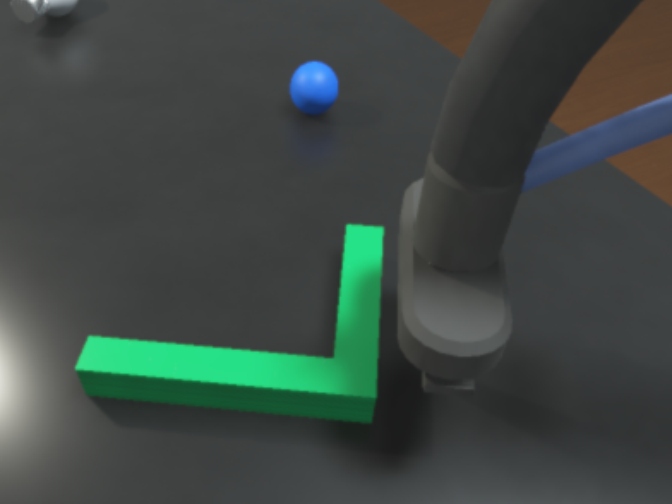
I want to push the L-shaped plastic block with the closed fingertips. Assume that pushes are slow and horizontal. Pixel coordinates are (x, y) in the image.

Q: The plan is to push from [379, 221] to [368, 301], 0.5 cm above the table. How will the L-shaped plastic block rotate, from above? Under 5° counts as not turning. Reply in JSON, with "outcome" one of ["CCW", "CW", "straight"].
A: {"outcome": "CW"}
